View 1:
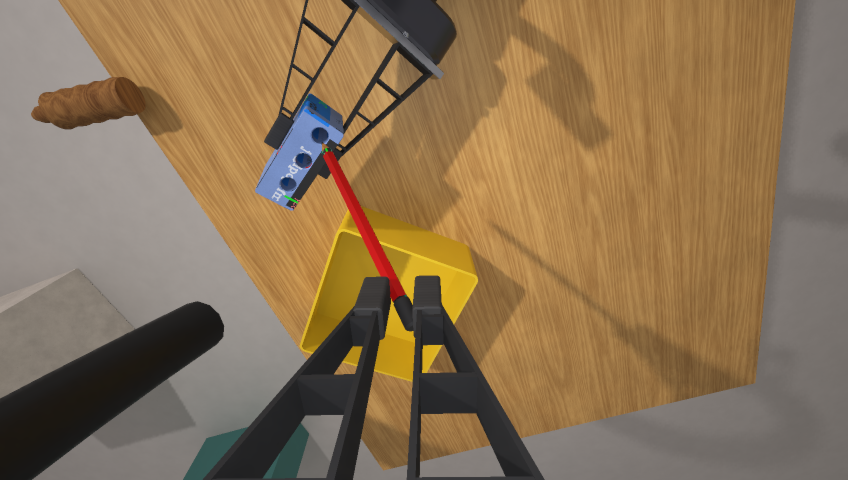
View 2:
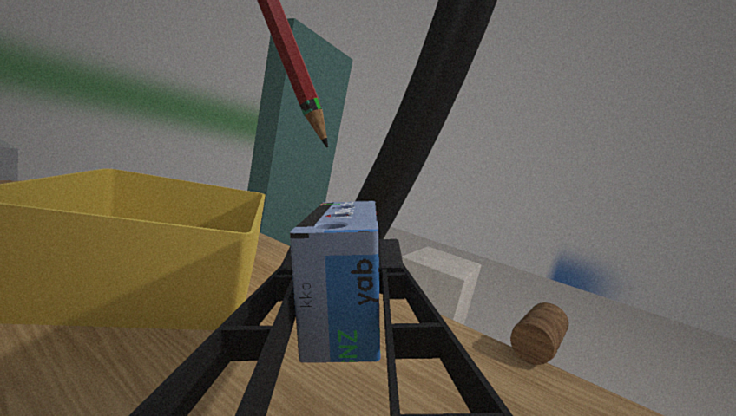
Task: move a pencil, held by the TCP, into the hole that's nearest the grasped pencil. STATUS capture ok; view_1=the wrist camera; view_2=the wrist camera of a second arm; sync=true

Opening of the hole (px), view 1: (320, 136)
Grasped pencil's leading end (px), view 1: (322, 142)
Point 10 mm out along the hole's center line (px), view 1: (319, 140)
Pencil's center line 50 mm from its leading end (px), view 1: (346, 191)
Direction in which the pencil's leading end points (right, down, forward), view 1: [-0.43, -0.70, 0.57]
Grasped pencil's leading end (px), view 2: (327, 147)
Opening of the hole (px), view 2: (331, 225)
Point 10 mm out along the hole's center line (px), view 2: (329, 197)
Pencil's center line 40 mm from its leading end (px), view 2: (278, 26)
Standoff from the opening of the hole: 27.6 mm
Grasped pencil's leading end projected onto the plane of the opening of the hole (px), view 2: (331, 228)
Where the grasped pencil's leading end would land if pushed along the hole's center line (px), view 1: (323, 129)
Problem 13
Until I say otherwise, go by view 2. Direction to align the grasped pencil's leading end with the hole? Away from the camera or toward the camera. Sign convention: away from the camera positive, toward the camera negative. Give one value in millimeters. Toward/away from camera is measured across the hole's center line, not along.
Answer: 5.5
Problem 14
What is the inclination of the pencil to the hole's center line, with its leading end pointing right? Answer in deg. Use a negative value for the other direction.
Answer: 19
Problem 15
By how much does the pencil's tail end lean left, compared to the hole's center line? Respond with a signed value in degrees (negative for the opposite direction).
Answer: 19
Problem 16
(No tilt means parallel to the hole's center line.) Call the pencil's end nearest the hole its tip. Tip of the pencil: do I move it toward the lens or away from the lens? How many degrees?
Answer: Away from the lens, 5°
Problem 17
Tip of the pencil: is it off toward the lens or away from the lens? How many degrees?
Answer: Toward the lens, 5°
